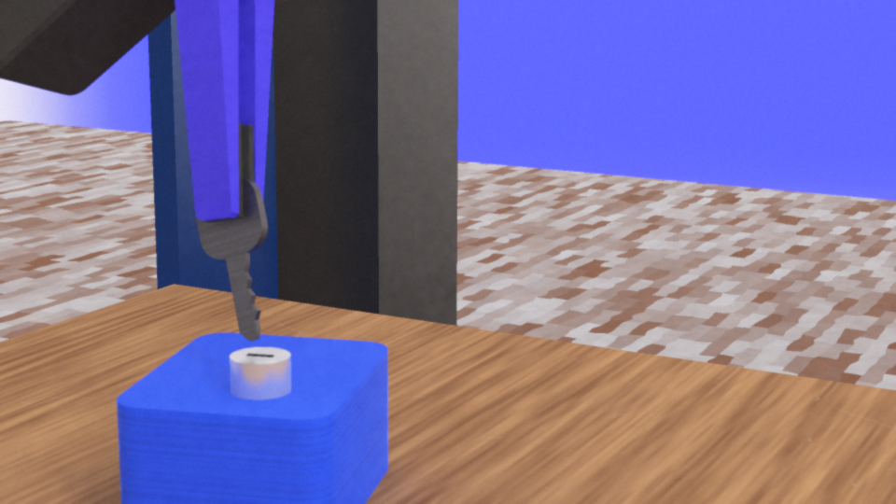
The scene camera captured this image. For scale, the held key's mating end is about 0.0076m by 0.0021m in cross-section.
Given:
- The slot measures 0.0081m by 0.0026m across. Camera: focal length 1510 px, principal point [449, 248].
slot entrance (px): [260, 355]
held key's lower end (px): [254, 340]
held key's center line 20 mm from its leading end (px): [241, 272]
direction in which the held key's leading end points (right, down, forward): [0.20, 0.97, -0.15]
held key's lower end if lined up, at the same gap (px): [260, 344]
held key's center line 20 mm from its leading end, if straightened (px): [252, 272]
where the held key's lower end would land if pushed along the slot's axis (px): [254, 351]
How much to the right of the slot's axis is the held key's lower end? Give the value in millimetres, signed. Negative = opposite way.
-1.6
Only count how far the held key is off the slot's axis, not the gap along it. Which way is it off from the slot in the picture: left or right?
Left
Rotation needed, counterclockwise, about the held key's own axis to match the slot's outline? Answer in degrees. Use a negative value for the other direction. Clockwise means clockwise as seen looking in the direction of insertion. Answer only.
+15
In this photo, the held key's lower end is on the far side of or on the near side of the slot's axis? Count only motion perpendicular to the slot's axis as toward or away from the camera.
far side
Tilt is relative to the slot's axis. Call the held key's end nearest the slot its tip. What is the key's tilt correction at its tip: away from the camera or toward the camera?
The tip needs 23° away from the camera.
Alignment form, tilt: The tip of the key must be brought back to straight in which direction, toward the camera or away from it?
The tip must be brought back 23° away from the camera.
